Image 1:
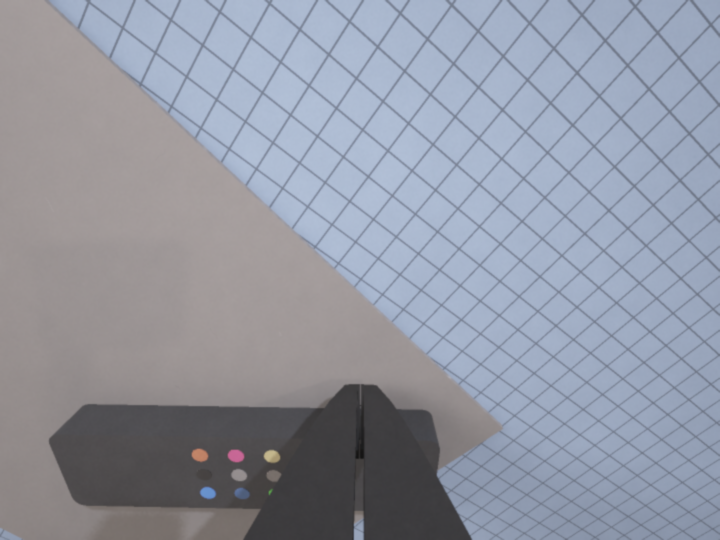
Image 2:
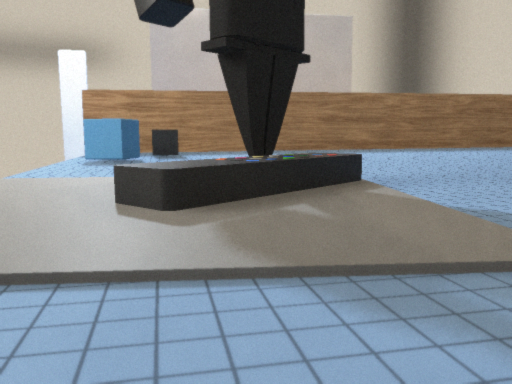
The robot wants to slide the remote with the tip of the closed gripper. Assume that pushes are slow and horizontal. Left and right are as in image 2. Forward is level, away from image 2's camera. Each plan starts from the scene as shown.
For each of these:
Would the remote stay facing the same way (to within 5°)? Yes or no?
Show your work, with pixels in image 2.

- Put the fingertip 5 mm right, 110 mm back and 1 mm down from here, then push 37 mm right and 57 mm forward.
Center of mass: [260, 173]
Path: [273, 182] to [329, 172]
Looking along the push, its line passes 29 mm right of the center of mass.
The fingertip meets that side 82° from head-on, so it slides along it, and the force ends up near the center of mass.
Answer: Yes

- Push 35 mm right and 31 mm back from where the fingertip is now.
Center of mass: [260, 173]
Path: [260, 165] to [314, 168]
Looking along the push, its line passes 51 mm left of the center of mass.
Pushing on the left turns it clockwise.
Answer: No

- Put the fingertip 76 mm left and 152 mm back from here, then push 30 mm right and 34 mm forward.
Center of mass: [260, 173]
Path: [78, 192] to [168, 183]
The line of the push goes through the center of mass.
That leaves almost no lever to turn it.
Answer: Yes

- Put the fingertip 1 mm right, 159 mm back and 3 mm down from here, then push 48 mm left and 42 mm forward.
Center of mass: [260, 173]
Path: [267, 199] to [167, 188]
Looking along the push, its line passes 68 mm left of the center of mass.
Pushing on the left turns it clockwise.
Answer: No

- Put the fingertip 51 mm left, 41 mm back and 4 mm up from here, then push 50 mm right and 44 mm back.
Center of mass: [260, 173]
Path: [182, 163] to [260, 168]
Looking along the push, its line passes 14 mm right of the center of mass.
Pushing on the right turns it counterclockwise.
Answer: No

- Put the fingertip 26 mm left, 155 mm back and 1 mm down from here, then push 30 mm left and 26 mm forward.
Center of mass: [260, 173]
Path: [200, 193] to [143, 186]
Looking along the push, its line passes 83 mm left of the center of mass.
Pushing on the left turns it clockwise.
Answer: No
